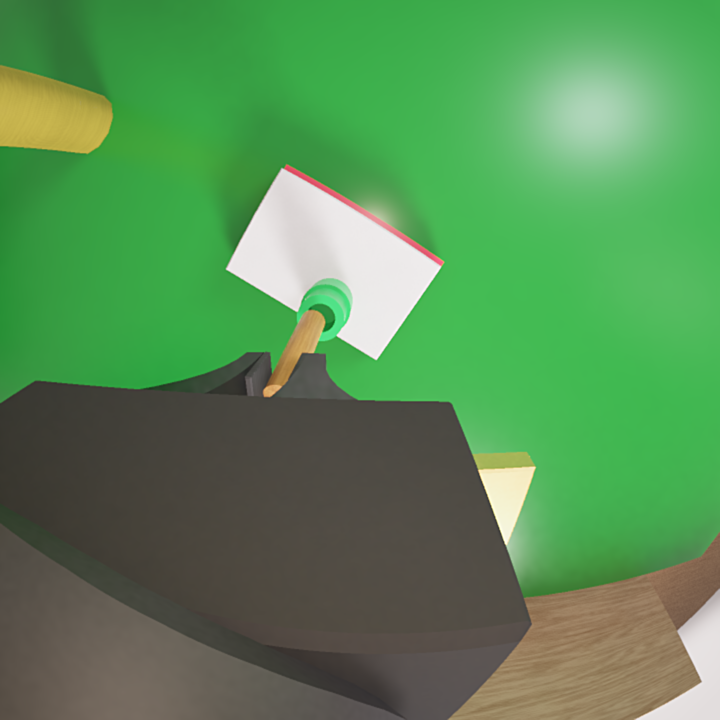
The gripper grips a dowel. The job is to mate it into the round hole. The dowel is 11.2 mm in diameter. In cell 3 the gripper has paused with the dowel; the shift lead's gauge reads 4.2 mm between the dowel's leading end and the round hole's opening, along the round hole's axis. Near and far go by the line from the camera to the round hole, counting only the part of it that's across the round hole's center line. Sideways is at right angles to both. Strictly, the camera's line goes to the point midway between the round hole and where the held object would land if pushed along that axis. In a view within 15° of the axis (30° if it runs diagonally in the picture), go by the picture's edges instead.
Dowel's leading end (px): [312, 321]
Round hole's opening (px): [320, 318]
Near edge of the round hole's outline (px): [327, 305]
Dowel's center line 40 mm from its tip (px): [289, 373]
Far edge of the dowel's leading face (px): [307, 329]
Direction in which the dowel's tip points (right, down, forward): [0.11, -0.57, 0.82]
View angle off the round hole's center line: 17°
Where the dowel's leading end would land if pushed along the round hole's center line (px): [314, 318]
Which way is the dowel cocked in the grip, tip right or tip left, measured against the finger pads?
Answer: Right
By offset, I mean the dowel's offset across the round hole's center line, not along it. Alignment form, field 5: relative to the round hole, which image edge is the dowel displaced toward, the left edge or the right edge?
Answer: Left edge
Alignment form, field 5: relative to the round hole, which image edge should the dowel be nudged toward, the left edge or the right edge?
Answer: Right edge
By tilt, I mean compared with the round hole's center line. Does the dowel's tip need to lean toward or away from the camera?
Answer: It needs to lean away from the camera.
